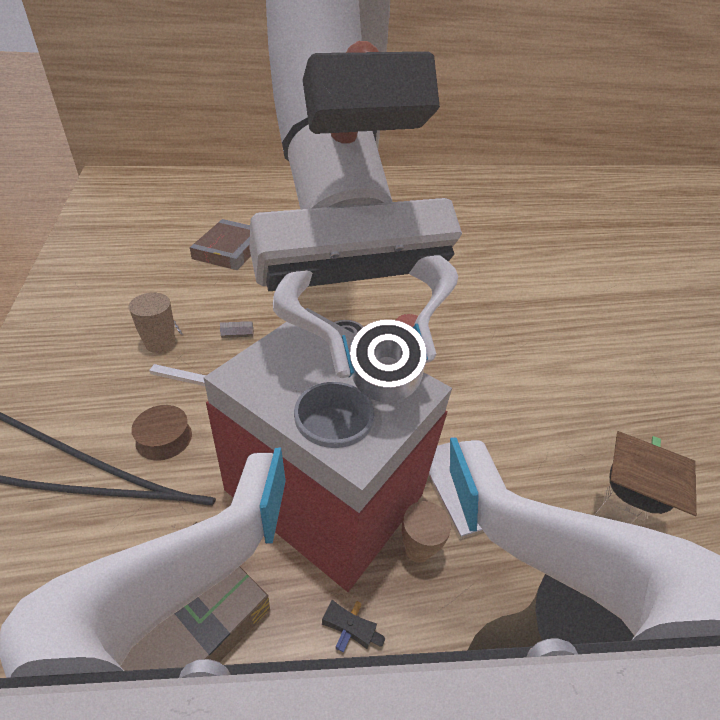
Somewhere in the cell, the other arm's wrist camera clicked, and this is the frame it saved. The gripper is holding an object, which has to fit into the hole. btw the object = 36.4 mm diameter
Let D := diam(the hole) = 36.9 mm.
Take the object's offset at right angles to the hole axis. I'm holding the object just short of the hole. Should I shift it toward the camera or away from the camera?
I should shift it toward the camera.
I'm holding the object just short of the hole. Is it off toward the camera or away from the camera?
It's off away from the camera.
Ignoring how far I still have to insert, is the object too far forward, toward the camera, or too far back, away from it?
It's too far back.
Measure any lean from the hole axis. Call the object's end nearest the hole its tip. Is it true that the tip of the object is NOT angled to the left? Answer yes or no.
yes
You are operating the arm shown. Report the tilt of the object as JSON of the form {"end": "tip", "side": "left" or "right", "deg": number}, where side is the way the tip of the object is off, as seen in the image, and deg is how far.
{"end": "tip", "side": "right", "deg": 3.1}
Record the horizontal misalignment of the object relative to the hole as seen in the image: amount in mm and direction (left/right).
24.1 mm right
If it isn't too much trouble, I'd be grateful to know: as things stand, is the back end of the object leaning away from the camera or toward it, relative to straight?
Toward
